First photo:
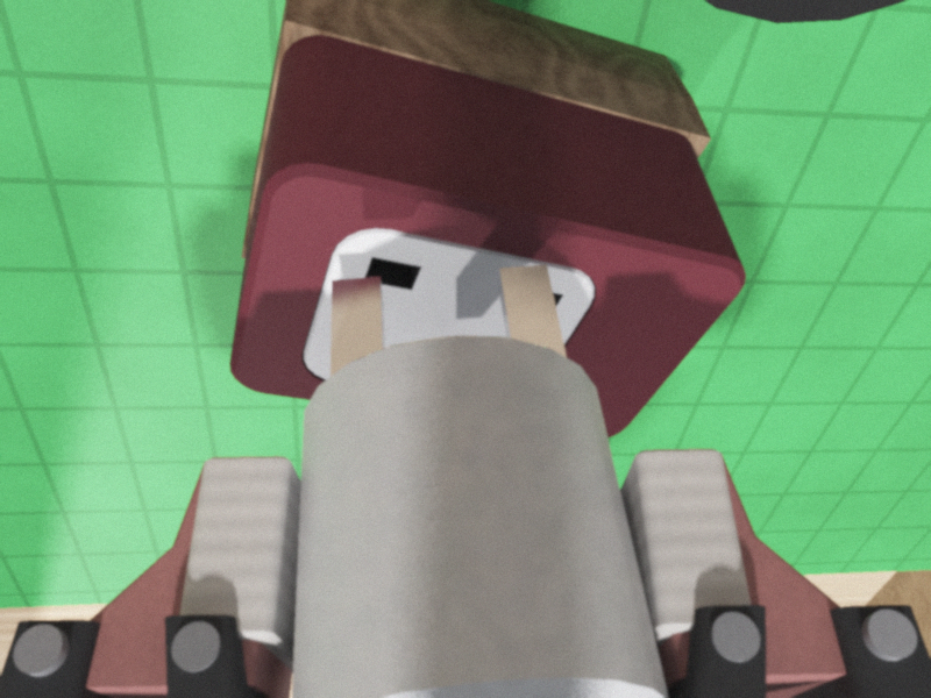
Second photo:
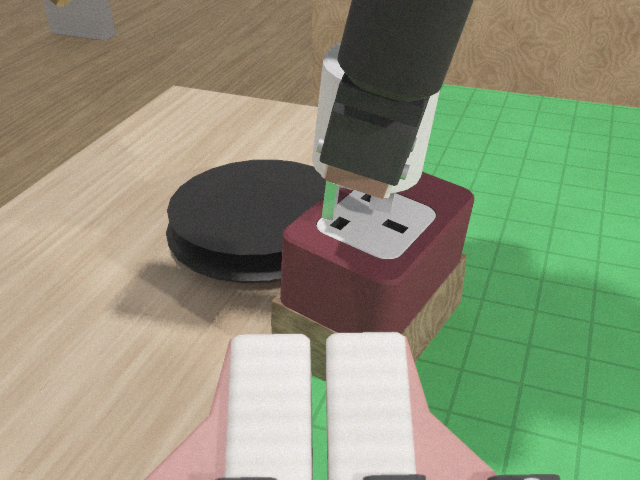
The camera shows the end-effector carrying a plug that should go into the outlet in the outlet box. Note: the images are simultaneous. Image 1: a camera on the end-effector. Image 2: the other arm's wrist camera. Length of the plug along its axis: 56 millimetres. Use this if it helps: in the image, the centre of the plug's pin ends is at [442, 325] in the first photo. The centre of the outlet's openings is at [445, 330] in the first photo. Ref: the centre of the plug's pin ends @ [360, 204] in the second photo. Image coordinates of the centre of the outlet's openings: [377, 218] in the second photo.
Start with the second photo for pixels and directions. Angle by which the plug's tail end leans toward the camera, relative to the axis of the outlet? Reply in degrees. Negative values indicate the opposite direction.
-1
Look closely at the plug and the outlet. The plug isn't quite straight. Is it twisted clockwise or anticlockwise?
anticlockwise
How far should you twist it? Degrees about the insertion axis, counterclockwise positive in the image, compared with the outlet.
-20
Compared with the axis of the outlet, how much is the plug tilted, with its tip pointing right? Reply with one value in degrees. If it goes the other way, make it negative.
-2
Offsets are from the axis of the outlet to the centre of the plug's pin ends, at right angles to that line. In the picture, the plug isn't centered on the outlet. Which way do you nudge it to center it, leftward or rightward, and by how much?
Rightward, 7 mm
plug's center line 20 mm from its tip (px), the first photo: [453, 445]
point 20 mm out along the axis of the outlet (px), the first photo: [453, 438]
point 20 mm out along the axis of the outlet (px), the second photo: [383, 173]
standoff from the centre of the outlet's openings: 5 mm
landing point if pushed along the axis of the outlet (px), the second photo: [359, 216]
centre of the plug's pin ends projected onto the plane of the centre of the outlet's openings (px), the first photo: [440, 299]
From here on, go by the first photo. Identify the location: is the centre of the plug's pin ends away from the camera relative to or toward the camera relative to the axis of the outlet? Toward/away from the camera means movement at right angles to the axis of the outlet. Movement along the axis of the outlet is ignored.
toward
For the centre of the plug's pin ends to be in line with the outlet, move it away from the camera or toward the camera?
away
